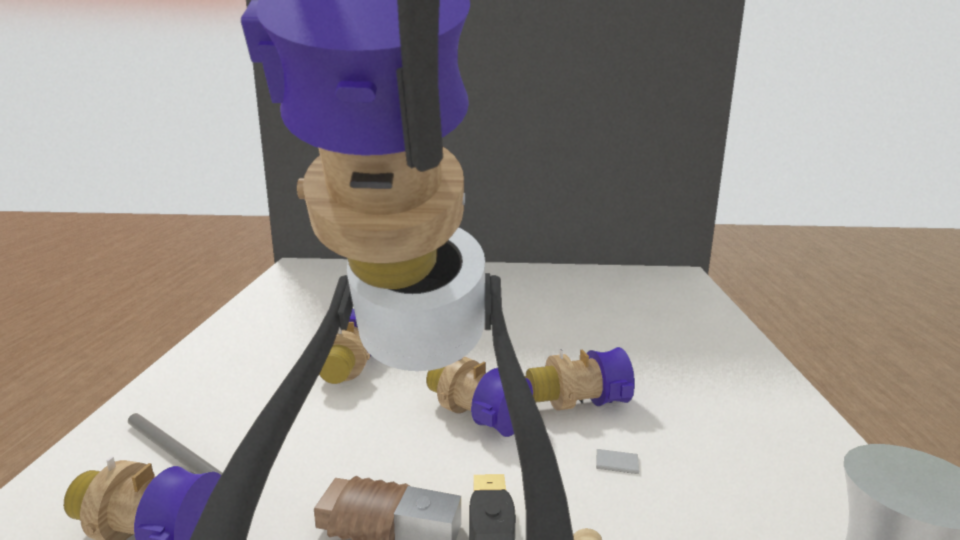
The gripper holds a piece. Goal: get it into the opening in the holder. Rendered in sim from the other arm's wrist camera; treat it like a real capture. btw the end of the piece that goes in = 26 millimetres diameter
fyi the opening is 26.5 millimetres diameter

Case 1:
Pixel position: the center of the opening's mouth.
(416, 261)
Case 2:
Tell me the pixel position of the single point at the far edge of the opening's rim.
(412, 234)
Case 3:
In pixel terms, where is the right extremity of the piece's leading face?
(434, 254)
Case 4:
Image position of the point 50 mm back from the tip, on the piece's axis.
(376, 108)
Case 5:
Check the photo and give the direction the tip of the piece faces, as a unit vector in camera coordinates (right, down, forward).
[-0.03, 0.69, 0.72]
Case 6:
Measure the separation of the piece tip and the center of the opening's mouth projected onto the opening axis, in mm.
2.5 mm
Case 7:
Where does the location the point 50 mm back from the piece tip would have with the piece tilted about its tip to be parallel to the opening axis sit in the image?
(372, 100)
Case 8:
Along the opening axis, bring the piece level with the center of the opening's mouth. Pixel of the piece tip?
(393, 264)
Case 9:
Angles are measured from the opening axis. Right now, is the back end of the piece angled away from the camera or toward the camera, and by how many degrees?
Toward the camera, 4 degrees
